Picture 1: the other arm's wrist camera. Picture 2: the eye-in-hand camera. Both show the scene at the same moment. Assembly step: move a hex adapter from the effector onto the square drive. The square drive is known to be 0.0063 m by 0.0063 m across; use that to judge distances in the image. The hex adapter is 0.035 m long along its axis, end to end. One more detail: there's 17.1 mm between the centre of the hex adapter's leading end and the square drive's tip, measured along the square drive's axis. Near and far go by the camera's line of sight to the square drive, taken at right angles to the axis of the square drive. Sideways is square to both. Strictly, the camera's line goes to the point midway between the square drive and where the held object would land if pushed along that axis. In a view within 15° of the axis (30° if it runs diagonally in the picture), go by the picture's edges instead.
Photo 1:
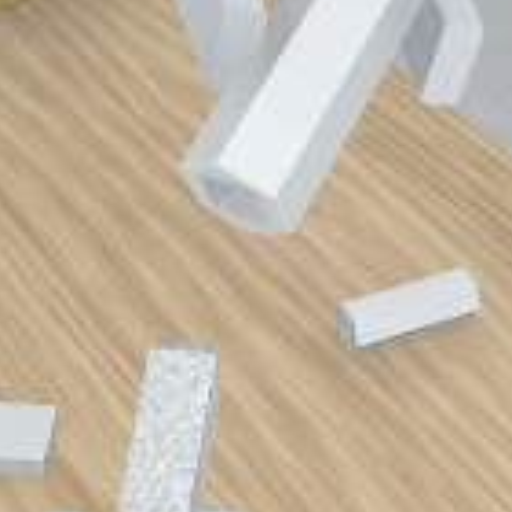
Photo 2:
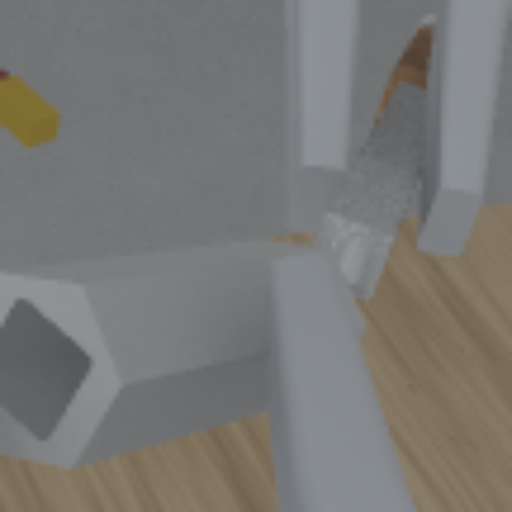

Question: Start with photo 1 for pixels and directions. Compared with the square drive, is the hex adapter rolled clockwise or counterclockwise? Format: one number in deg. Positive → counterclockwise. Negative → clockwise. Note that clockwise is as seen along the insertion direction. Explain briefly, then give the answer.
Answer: Across its leading end, its midline runs from (188, 185) to (283, 216)
Matched to the square drive, that would run from (185, 179) to (285, 222)
So it's rolled about 11° clockwise
Answer: -11
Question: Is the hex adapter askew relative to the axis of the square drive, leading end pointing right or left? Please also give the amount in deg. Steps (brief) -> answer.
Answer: Leading end at (234, 200)
20 mm back along its center line: (324, 49)
If it were straight, that would be at (261, 45)
The difference has a component of 62.5 px right
At about 9.45 px/mm, that's 62.5 / 9.45 = 6.6 mm
Its back end leans asin(6.6 / 20) = 19° that way, so its leading end points left
Answer: Left, 19°
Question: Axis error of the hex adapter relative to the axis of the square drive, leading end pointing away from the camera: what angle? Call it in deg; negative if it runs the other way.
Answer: 9
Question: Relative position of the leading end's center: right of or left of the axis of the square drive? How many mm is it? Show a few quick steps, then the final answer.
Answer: Leading end at (234, 200), square drive at (188, 352)
Gap along the axis ≈ 17.1 mm
Pushed straight on, it lands at (208, 353)
Its miss has a component of 19.7 px right
Scale that way ≈ 10.64 px/mm
Offset = 19.7 / 10.64 = 1.9 mm
Answer: Right, 1.9 mm
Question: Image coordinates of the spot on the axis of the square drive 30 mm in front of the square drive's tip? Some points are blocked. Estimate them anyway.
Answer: (234, 97)
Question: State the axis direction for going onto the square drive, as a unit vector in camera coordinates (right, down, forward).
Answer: [-0.18, 0.90, -0.39]
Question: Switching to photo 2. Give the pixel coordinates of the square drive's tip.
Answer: (345, 261)
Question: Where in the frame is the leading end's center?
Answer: (292, 316)
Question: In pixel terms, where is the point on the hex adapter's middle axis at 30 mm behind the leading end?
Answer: (75, 361)
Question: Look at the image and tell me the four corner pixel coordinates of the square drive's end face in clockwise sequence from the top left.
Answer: (327, 224), (383, 245), (363, 298), (308, 277)
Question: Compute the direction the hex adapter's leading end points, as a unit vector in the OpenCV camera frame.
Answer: [0.56, -0.03, 0.83]
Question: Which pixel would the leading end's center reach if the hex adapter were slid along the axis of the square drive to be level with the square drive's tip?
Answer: (325, 253)
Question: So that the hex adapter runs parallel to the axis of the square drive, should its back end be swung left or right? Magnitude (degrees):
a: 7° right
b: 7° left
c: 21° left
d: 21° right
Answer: d
